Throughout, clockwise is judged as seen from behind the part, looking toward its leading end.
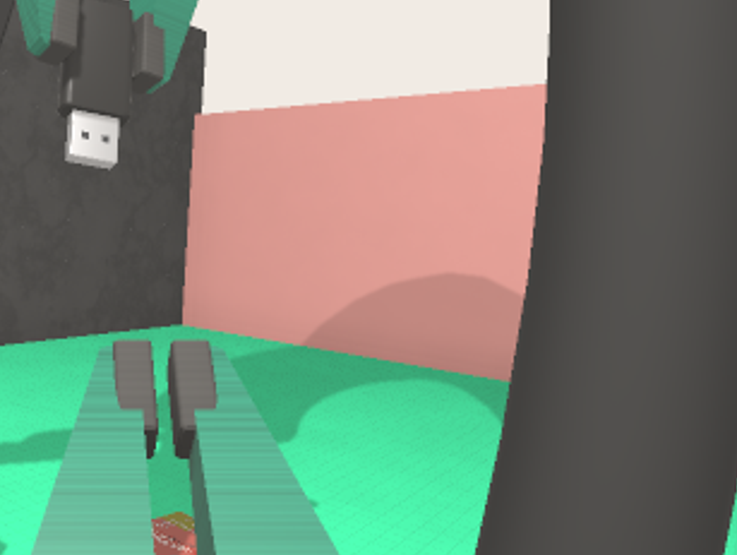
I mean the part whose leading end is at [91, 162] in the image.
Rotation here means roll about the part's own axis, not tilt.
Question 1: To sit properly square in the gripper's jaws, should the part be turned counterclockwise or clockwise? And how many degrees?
11 deg counterclockwise
